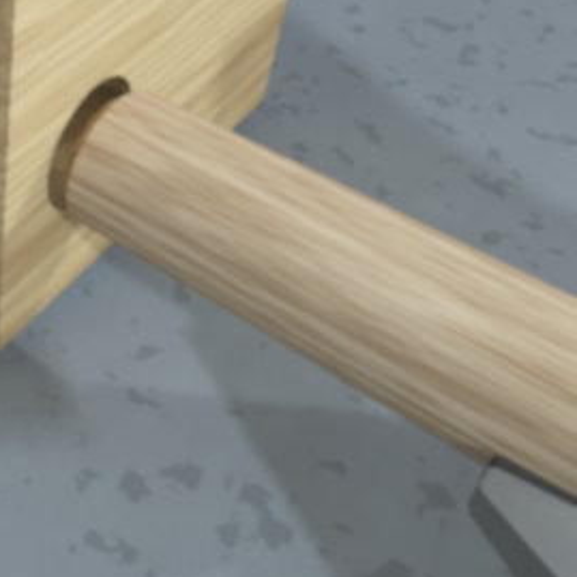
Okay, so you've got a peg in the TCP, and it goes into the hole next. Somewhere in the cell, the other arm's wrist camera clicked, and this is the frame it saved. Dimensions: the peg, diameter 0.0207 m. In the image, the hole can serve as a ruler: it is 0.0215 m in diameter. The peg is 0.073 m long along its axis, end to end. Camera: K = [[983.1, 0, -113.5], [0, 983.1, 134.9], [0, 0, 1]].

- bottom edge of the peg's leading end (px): x=73, y=201
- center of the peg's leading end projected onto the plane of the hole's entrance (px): x=86, y=143

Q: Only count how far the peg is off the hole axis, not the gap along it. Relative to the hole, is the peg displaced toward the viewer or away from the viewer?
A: Toward the viewer

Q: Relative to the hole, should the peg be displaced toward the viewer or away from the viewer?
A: Away from the viewer
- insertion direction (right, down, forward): [-0.73, -0.40, 0.55]
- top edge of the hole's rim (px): x=124, y=77
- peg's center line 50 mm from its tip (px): x=462, y=346

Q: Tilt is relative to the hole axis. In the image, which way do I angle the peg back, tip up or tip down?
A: Tip down
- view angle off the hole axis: 67°

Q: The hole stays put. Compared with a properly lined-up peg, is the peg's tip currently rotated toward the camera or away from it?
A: The tip is rotated 2° away from the camera.

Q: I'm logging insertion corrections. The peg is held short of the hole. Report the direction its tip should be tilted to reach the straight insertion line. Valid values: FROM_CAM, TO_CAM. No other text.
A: TO_CAM
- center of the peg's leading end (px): x=101, y=150
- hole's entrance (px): x=90, y=144
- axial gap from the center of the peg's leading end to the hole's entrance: 2.6 mm
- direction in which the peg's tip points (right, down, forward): [-0.69, -0.43, 0.58]
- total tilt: 3°
